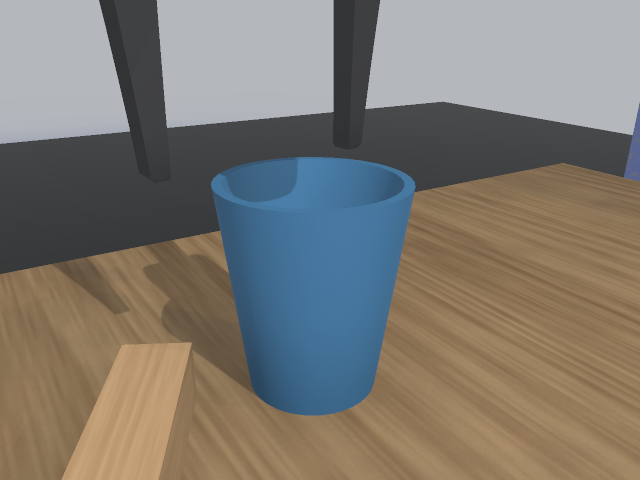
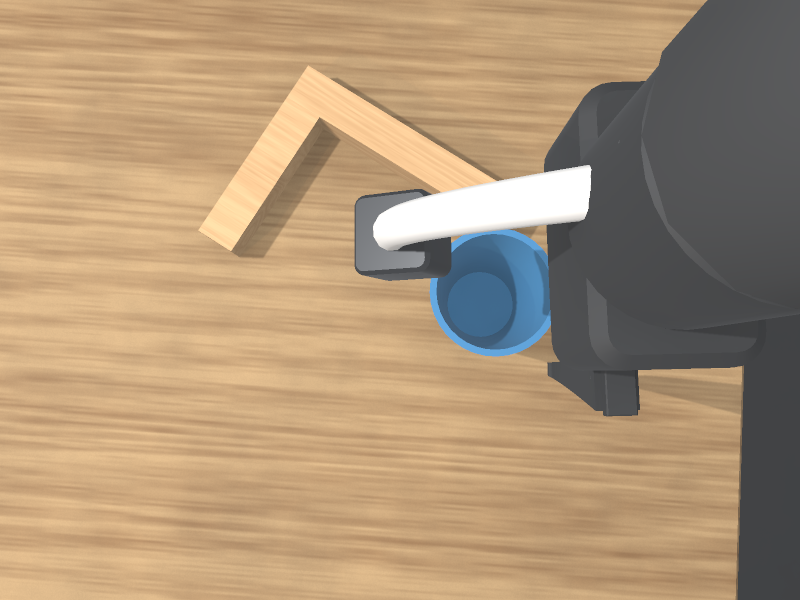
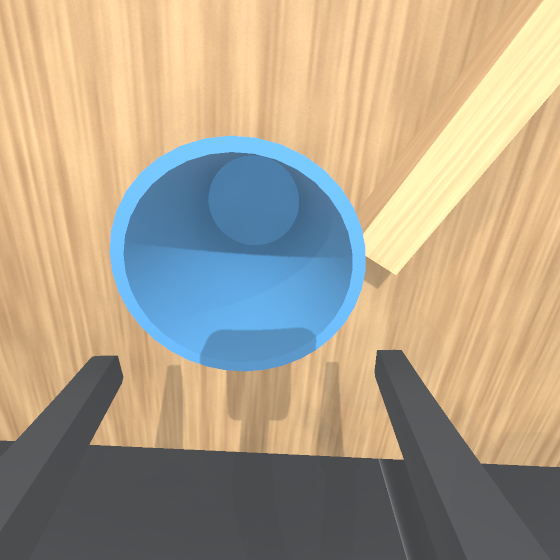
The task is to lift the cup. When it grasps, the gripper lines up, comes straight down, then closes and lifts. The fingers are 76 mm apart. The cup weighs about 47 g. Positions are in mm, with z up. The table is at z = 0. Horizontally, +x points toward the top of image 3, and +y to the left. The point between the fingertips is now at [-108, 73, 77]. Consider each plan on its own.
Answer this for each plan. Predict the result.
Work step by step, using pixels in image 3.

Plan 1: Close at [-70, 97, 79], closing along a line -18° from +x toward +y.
Open fingertips: [124, 361] and [175, 80]
Their height above the table: 79 mm
Way in: clear.
Between the pads: nothing. They close 2 mm short of it.
Answer: The fingers miss it, and close on air.

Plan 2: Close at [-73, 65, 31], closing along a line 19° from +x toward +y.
Open fingertips: [236, 99] and [306, 292]
Their height above the table: 31 mm
Way in: clear.
The fingers overlap it by 46 mm from their tips.
Width at the pads: 64 mm
Once gripped, the pads press on it about 10° from head-on.
Weight: about 47 g
Center of mass: [249, 224], 10 mm horizontally from the middle of where it's gripped
The pads can hold that.
Answer: It's held firmly, and lifts cleanly.

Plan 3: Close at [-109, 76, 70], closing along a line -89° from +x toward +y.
Open fingertips: [121, 352] and [360, 348]
Their height above the table: 70 mm
Way in: clear.
The fingers overlap it by 7 mm from their tips.
They meet a corner or a slope.
That's too steep for friction to hold.
Answer: It slips out as the fingers close.

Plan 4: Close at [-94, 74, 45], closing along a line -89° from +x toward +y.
Open fingertips: [145, 277] and [355, 272]
Their height above the table: 45 mm
Way in: clear.
The fingers overlap it by 32 mm from their tips.
Width at the pads: 62 mm
Once gripped, the pads press on it about 20° from head-on.
Weight: about 47 g
Center of mass: [249, 224], 16 mm horizontally from the middle of where it's gripped
The pads can hold that.
Answer: It's held firmly, and lifts cleanly.

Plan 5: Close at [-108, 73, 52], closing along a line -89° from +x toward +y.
Open fingertips: [147, 321] and [358, 316]
Their height above the table: 52 mm
Way in: clear.
The fingers overlap it by 24 mm from their tips.
They meet a corner or a slope.
That's too steep for friction to hold.
Answer: It slips out as the fingers close.

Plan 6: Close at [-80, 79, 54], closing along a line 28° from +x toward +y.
Open fingertips: [163, 137] and [287, 333]
Their height above the table: 54 mm
Way in: clear.
The fingers overlap it by 23 mm from their tips.
Width at the pads: 65 mm
Once gripped, the pads press on it head-on.
Weight: about 47 g
Center of mass: [249, 224], 5 mm horizontally from the middle of where it's gripped
The pads can hold that.
Answer: It's held firmly, and lifts cleanly.

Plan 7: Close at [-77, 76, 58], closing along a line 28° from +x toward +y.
Open fingertips: [167, 126] and [297, 333]
Their height above the table: 58 mm
Way in: clear.
The fingers overlap it by 18 mm from their tips.
Width at the pads: 65 mm
Once gripped, the pads press on it head-on.
Weight: about 47 g
Center of mass: [249, 224], 3 mm horizontally from the middle of where it's gripped
The pads can hold that.
Answer: It's held firmly, and lifts cleanly.

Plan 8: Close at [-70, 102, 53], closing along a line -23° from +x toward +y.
Open fingertips: [126, 312] and [191, 88]
Their height above the table: 53 mm
Way in: clear.
The fingers overlap it by 23 mm from their tips.
They meet a corner or a slope.
That's too steep for friction to hold.
Answer: It slips out as the fingers close.
